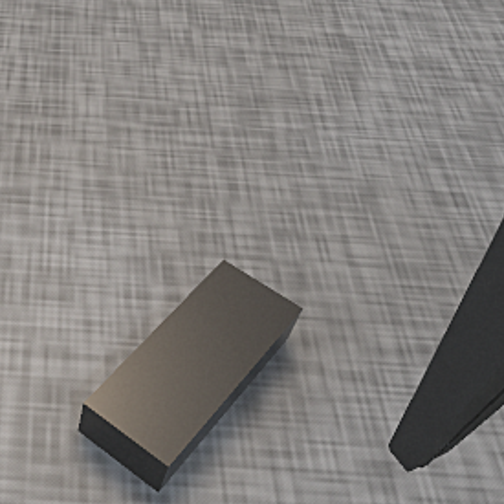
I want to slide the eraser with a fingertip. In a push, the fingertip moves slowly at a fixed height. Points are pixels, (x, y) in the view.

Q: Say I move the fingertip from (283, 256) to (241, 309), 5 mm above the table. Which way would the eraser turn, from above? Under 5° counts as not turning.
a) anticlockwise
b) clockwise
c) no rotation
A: c
